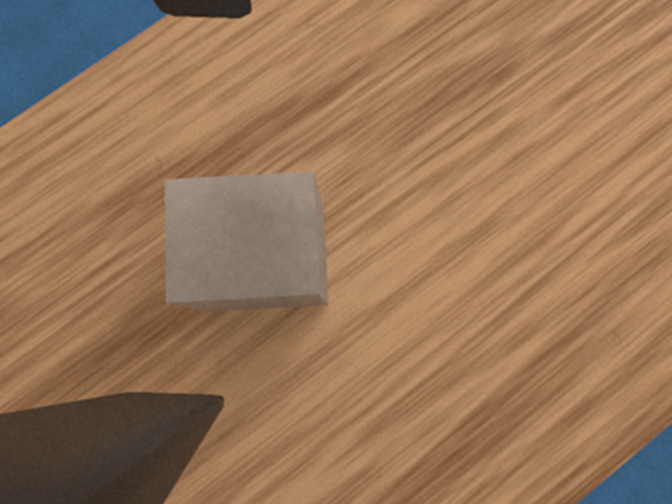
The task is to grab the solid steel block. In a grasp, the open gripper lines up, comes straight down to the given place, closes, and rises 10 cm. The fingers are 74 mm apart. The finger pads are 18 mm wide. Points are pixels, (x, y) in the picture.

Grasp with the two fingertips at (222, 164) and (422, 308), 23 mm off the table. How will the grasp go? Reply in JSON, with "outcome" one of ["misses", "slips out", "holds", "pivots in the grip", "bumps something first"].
{"outcome": "slips out"}
